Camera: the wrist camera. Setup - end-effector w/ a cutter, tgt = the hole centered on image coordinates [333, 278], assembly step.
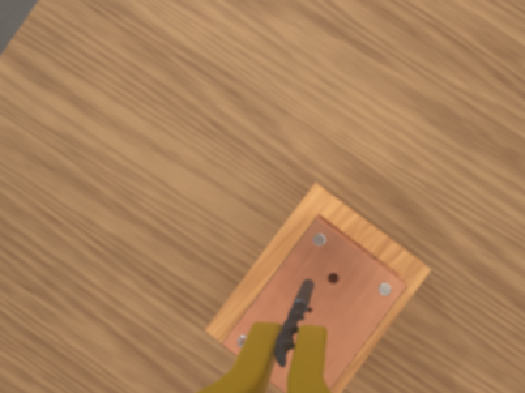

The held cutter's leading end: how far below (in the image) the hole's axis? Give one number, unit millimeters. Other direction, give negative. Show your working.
Leading end at [308, 285], hole at [333, 278]
Gap along the axis ≈ 27.8 mm
Pushed straight in, it lands at [314, 268]
Its miss has a component of 9.7 px toward the top of the picture
Scale that way ≈ 3.03 px/mm
Offset = 9.7 / 3.03 = 3.2 mm
Answer: -3.2
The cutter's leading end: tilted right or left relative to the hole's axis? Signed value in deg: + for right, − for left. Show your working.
Leading end at [308, 285]
50 mm back along its center line: [285, 343]
If it were straight, that would be at [285, 343]
The difference has a component of 0.0 px right
At about 5.95 px/mm, that's 0.0 / 5.95 = 0.0 mm
Its back end leans asin(0.0 / 50) = 0° that way
Answer: 0
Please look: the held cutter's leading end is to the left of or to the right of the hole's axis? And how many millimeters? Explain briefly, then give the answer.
Leading end at [308, 285], hole at [333, 278]
Gap along the axis ≈ 27.8 mm
Pushed straight in, it lands at [314, 268]
Its miss has a component of 18.8 px left
Scale that way ≈ 3.0 px/mm
Offset = 18.8 / 3.0 = 6.3 mm
Answer: 6.3 mm left
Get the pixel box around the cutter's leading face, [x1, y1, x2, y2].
[301, 278, 314, 291]
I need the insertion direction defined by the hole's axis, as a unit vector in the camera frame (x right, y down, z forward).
[0.01, 0.06, 1.00]
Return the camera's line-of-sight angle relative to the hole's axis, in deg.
10
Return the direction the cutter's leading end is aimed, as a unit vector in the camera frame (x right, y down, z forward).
[0.01, 0.06, 1.00]
